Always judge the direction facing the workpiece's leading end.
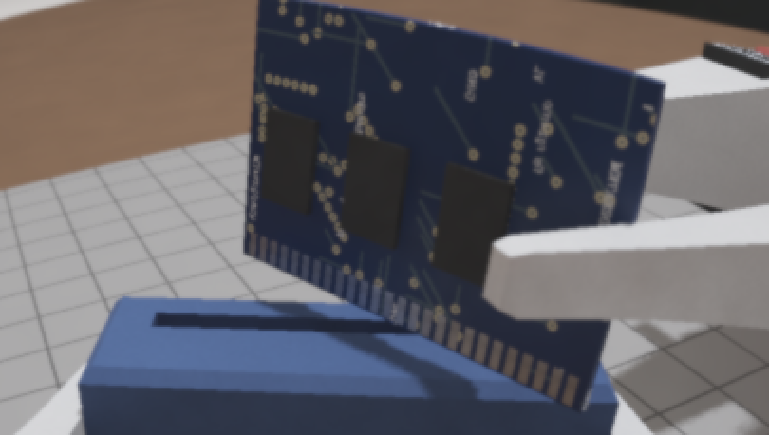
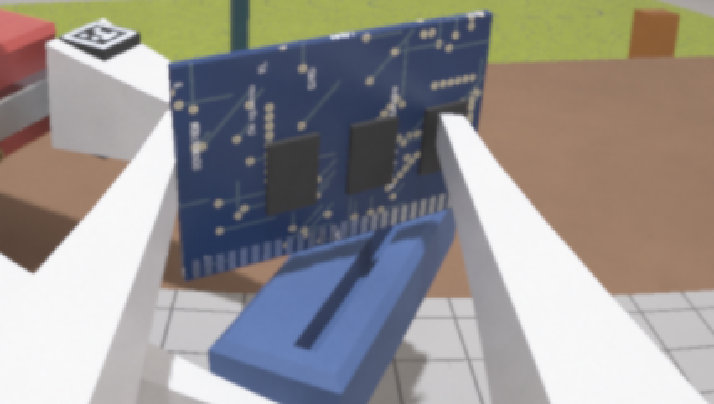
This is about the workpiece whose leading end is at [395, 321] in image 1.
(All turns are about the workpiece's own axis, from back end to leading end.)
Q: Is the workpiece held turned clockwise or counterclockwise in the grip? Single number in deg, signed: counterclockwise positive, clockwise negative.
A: -26

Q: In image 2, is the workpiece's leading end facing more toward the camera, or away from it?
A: away
